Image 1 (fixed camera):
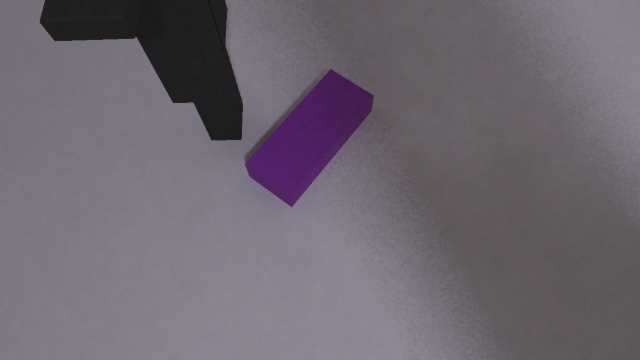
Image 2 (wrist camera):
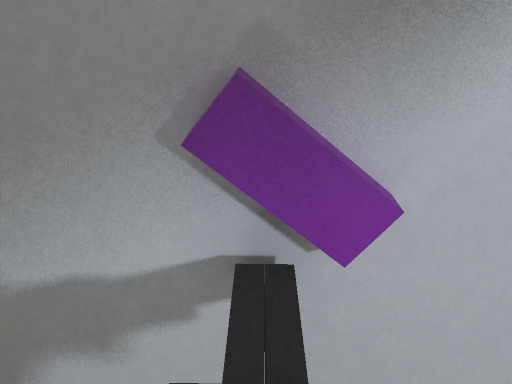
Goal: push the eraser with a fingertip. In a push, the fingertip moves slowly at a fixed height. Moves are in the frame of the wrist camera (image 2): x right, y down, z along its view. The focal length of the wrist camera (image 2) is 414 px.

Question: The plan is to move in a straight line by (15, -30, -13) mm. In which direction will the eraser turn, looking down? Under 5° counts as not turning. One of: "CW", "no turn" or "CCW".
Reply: CCW

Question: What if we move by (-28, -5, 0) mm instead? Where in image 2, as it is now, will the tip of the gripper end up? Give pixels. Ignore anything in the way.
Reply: (178, 264)
